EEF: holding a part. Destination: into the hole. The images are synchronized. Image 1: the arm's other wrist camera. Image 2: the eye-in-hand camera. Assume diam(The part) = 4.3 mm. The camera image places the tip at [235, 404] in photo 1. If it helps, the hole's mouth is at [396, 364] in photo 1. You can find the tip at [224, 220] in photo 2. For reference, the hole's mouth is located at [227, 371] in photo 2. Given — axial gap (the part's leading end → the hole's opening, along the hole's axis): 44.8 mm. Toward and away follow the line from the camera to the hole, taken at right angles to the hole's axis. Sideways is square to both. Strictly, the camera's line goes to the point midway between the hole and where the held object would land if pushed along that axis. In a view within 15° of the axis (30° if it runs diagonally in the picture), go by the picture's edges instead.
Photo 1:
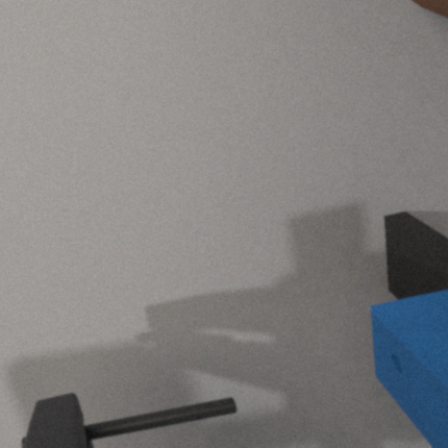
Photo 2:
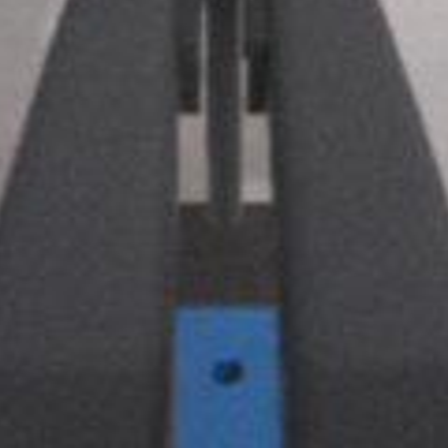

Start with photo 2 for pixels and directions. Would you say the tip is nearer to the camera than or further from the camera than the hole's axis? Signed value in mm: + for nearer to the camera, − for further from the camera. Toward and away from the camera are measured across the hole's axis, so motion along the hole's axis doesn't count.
3.5
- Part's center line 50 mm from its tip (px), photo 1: [61, 437]
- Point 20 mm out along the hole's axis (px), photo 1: [321, 378]
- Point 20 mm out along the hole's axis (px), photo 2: [226, 302]
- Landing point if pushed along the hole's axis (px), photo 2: [227, 390]
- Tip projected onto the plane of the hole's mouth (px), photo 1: [404, 372]
